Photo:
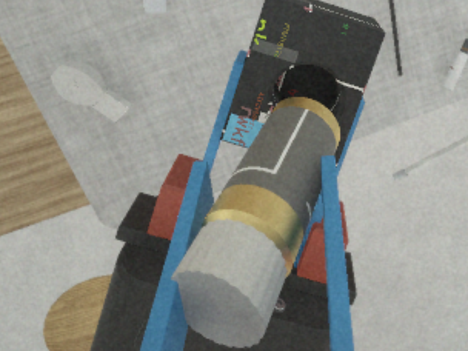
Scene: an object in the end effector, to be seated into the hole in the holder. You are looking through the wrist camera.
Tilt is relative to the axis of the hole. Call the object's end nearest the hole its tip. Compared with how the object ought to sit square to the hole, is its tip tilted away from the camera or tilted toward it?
Toward it

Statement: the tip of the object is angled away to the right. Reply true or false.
true

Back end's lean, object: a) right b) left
b

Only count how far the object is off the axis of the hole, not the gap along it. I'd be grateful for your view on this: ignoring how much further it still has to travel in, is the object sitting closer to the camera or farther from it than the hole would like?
farther
